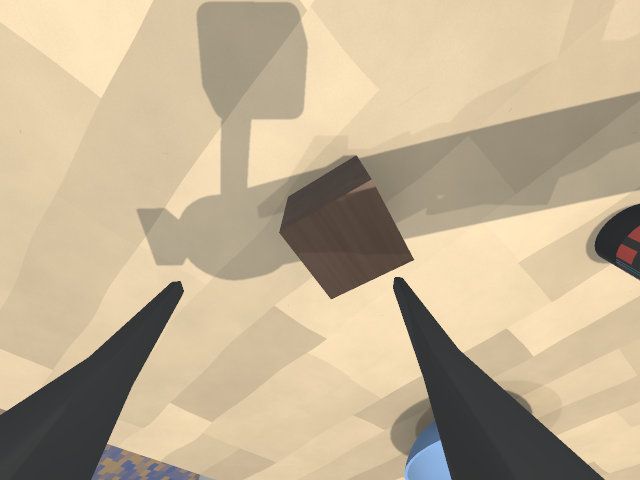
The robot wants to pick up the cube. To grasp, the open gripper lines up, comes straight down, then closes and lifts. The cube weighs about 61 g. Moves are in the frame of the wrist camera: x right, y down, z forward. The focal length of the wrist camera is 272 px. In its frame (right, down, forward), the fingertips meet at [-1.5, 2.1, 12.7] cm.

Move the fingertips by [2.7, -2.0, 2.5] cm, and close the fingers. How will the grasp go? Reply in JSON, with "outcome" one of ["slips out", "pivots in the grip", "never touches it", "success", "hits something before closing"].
{"outcome": "success"}
